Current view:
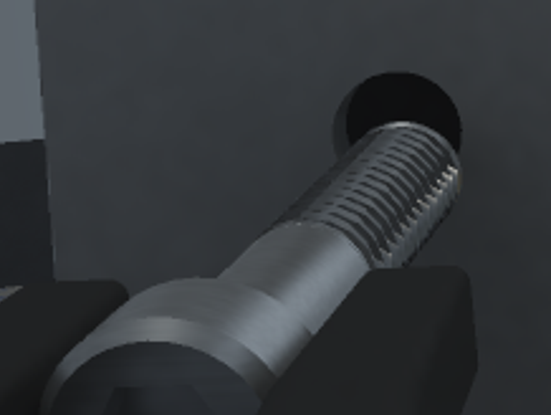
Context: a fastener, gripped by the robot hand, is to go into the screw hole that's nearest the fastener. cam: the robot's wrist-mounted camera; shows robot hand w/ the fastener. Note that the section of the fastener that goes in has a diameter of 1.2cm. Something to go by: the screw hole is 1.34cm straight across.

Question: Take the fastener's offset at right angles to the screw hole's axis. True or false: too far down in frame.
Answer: True
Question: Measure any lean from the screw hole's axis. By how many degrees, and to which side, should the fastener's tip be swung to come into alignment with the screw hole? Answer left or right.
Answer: 7 degrees, left
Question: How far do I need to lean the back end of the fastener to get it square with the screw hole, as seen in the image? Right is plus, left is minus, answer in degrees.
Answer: 7°
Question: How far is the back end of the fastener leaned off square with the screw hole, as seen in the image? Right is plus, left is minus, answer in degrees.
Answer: -7°
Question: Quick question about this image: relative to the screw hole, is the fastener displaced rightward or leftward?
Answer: It's displaced rightward.
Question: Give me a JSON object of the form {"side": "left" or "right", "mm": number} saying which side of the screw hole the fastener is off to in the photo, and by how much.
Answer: {"side": "right", "mm": 2}
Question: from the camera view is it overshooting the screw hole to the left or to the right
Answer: to the right
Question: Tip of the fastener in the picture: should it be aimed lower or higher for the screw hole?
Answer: lower
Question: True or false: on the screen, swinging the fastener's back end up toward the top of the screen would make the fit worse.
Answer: False
